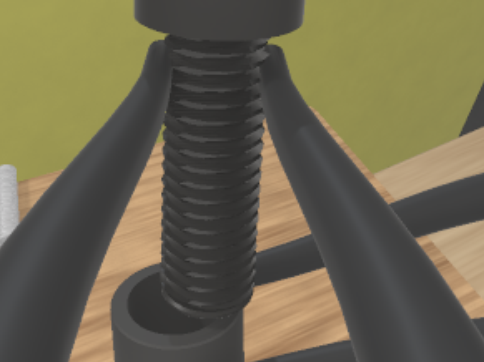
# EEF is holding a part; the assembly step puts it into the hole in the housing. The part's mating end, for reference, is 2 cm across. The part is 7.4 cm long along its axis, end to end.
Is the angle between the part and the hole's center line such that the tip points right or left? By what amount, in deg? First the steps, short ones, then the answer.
Tip at (206, 288)
50 mm back along its center line: (216, 63)
If it were straight, that would be at (199, 62)
The difference has a component of 17.1 px right
At about 5.33 px/mm, that's 17.1 / 5.33 = 3.2 mm
Its rear end leans asin(3.2 / 50) = 4° that way, so its tip points left
Answer: 4 deg left
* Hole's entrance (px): (176, 299)
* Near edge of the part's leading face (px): (209, 319)
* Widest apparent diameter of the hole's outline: 99 px
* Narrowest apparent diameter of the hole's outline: 65 px
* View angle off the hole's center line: 52 deg
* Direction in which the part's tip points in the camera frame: [-0.03, 0.96, 0.29]
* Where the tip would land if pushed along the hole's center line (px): (207, 299)
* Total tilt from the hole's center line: 4 deg
